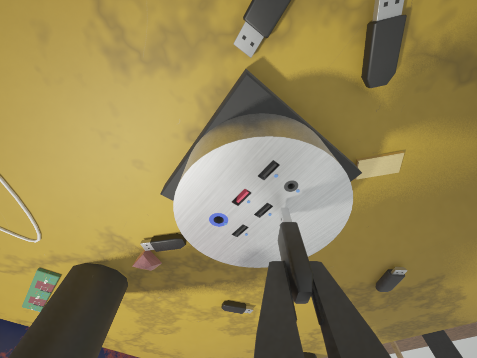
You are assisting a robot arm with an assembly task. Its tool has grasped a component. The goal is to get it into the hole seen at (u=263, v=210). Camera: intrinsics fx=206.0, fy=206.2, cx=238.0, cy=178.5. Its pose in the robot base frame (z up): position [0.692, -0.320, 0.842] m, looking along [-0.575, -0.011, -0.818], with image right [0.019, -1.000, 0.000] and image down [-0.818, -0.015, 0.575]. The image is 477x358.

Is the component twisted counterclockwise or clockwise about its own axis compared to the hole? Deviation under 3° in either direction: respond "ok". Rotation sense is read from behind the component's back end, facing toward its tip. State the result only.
Counterclockwise

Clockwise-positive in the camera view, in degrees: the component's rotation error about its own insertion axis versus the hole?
-37°

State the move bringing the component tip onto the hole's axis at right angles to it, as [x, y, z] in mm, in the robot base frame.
[-1.8, 10.4, 0.0]

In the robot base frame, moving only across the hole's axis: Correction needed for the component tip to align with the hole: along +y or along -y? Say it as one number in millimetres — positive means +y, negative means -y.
10

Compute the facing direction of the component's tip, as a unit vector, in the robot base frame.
[0.02, 0.01, -1.00]

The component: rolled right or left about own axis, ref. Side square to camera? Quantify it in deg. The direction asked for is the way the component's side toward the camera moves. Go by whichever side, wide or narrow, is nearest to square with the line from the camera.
Right, 17°

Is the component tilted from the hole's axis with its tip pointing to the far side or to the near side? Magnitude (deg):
Near side, 1°

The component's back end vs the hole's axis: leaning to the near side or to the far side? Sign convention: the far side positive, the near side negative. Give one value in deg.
1

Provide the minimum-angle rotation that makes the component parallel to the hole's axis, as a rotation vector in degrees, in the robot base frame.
[0, 1, 0]

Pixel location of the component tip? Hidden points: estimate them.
(282, 214)

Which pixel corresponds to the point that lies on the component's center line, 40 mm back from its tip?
(300, 285)

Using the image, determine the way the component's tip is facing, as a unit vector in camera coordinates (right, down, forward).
[-0.01, -0.59, 0.81]

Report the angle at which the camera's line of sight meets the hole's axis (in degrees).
44°

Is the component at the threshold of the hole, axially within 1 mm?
No

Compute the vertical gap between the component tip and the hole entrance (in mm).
5 mm

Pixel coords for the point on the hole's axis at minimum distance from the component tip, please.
(264, 216)

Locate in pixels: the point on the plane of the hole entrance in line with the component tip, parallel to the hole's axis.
(281, 208)
